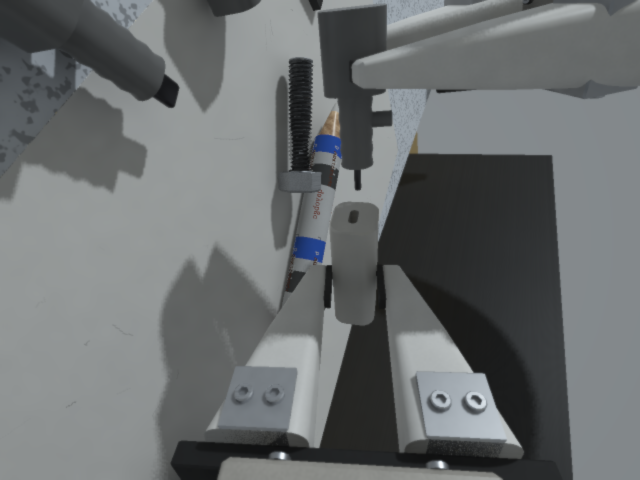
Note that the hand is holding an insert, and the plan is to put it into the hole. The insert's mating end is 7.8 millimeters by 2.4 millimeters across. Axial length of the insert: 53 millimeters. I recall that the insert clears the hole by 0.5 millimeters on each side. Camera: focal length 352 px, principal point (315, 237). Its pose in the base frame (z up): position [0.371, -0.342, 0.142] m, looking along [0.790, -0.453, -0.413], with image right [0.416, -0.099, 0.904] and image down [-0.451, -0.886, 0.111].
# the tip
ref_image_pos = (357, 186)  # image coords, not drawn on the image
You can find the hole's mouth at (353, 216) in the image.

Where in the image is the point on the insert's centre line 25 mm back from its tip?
(355, 114)
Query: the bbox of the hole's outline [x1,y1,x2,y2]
[348, 210, 359, 223]
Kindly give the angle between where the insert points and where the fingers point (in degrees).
89
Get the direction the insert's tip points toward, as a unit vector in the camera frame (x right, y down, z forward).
[0.10, 0.82, 0.56]
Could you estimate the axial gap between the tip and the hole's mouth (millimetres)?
11.5
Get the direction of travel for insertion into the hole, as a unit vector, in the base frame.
[0.15, -0.98, -0.09]
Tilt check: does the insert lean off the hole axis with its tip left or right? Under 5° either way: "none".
none
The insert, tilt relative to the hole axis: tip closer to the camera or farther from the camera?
Closer
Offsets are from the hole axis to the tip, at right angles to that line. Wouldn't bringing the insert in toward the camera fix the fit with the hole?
Yes
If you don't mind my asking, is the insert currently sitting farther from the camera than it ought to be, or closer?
farther
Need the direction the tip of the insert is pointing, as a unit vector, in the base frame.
[0.12, -0.99, -0.05]
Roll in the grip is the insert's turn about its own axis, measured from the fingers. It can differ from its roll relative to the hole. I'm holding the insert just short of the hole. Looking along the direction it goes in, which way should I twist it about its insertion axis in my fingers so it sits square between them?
Counterclockwise
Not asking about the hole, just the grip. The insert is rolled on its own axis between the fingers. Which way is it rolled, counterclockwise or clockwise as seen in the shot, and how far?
Clockwise, 20°
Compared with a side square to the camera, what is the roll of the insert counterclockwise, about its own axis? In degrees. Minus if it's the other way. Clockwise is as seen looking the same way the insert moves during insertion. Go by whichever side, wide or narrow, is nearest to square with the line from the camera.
0
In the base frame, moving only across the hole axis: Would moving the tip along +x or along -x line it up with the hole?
-x
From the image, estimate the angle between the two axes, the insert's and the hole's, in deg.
3
